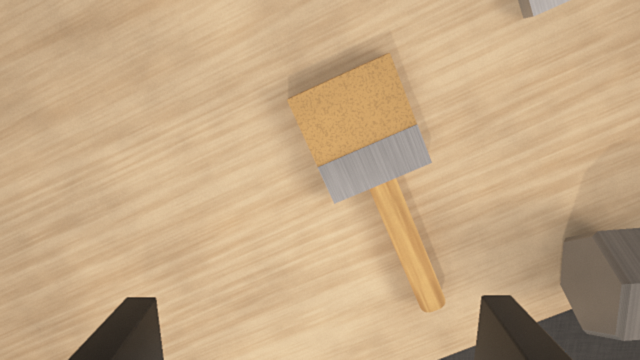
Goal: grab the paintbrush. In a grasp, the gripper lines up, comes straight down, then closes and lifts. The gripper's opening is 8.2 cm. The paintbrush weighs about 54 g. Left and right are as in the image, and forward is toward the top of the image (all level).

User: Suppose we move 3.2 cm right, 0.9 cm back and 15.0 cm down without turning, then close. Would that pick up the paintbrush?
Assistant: No.

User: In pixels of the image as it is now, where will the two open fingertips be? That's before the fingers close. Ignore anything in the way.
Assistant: [303, 194] and [436, 194]

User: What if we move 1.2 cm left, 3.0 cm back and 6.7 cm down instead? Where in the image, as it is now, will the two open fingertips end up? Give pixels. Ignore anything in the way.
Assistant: [196, 300] and [385, 299]
